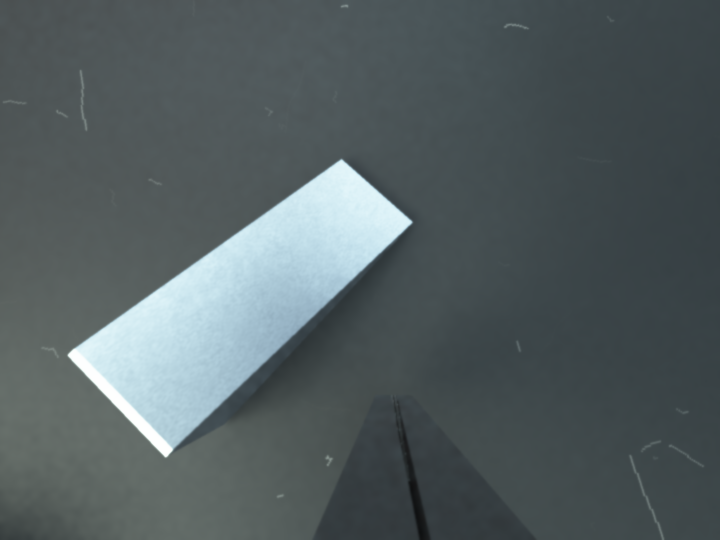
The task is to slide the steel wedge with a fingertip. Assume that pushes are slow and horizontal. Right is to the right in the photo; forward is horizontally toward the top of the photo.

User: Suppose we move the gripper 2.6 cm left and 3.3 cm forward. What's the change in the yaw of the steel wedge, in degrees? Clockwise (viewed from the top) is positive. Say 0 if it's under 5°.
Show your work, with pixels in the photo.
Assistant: The push goes from [393, 405] to [302, 289].
In the photo, it goes mostly up.
The center of mass is at [246, 312].
The push's line passes right of the center of mass.
Pushing up, right of the center of mass, turns it counterclockwise.
Answer: -20

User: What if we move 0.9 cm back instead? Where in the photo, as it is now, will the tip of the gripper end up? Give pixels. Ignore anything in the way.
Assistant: [393, 437]

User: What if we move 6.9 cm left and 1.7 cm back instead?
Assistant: [146, 466]

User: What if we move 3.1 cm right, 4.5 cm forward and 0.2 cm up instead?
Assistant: [497, 249]
